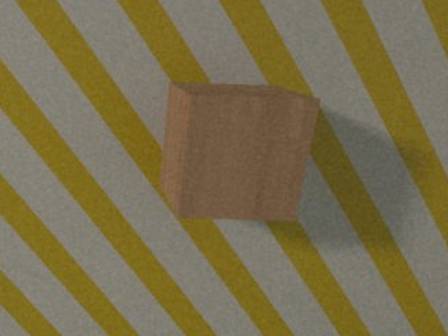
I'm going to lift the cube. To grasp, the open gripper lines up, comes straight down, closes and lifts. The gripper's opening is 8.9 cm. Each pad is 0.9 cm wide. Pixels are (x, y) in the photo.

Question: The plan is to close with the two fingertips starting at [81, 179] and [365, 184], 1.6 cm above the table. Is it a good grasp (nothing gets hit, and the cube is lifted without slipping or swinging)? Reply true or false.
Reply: true
